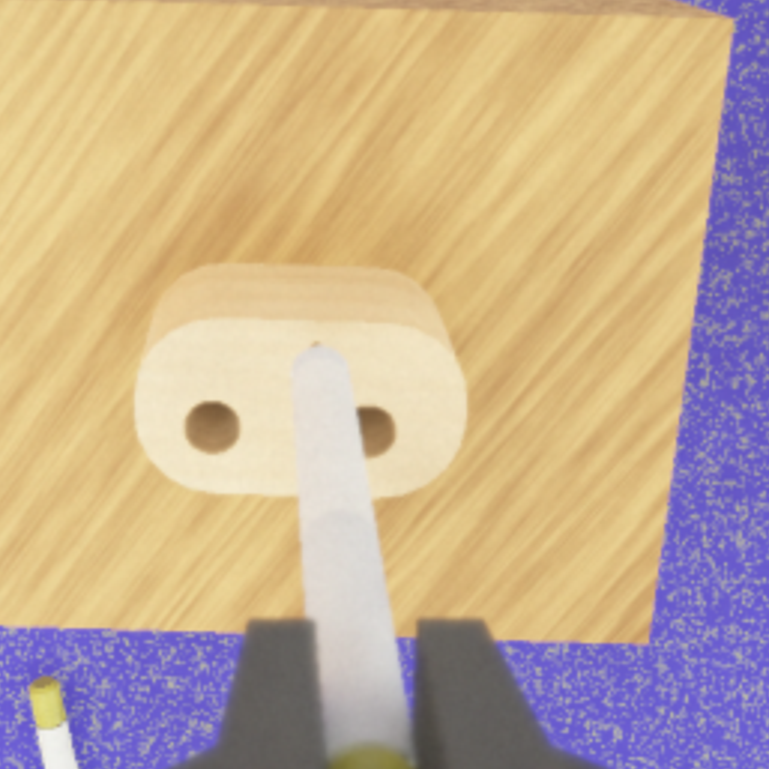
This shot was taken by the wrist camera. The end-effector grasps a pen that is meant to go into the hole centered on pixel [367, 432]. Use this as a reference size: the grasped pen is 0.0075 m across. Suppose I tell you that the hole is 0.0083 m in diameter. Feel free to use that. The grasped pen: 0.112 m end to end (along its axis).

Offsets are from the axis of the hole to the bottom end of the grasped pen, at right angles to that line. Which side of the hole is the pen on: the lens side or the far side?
the lens side

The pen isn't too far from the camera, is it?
No, it isn't.

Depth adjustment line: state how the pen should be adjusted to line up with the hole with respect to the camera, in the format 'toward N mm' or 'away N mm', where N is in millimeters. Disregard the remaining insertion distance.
away 15.0 mm

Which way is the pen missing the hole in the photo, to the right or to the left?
It's missing it to the left.

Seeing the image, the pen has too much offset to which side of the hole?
The left

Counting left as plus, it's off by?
5.5 mm
